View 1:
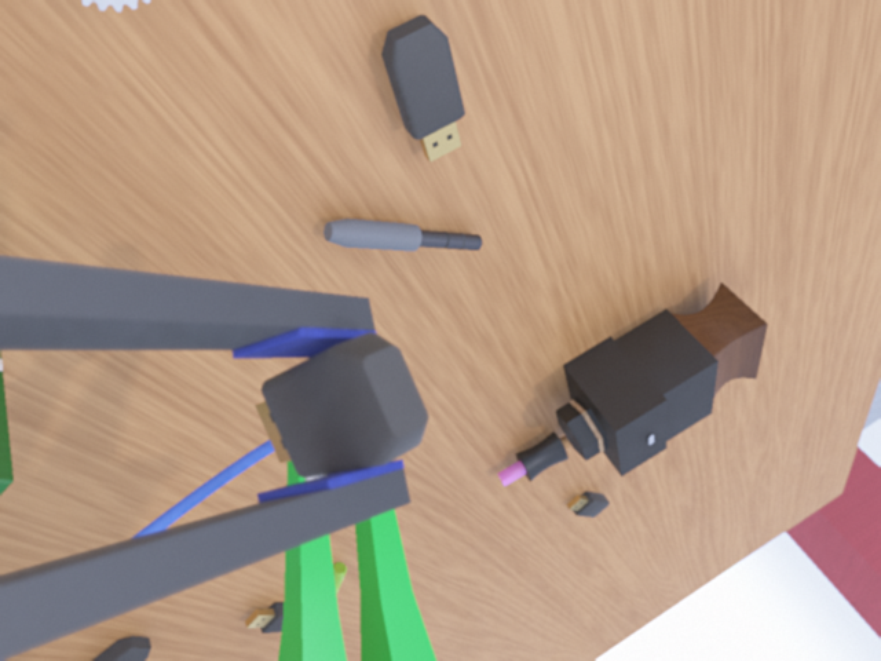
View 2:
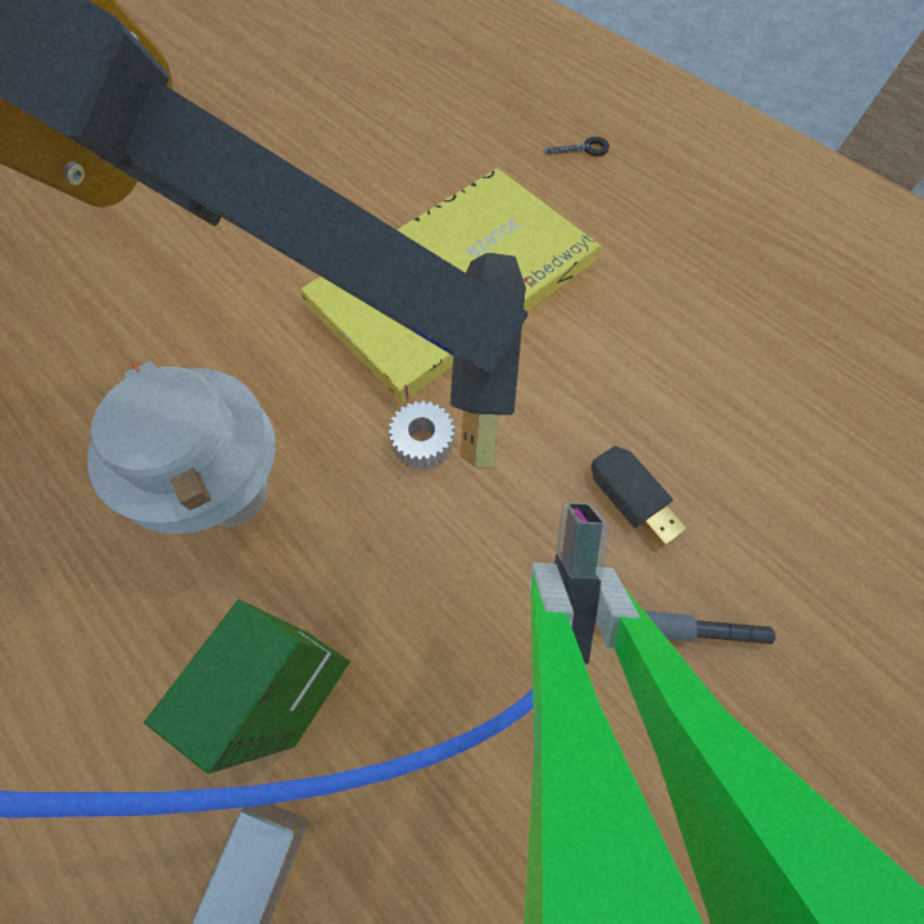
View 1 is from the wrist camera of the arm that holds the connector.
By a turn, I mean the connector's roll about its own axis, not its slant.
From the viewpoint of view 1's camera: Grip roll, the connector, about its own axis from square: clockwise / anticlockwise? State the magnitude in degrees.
13.9 degrees anticlockwise
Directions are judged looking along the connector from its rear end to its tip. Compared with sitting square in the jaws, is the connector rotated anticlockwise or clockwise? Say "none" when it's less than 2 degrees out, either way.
Anticlockwise
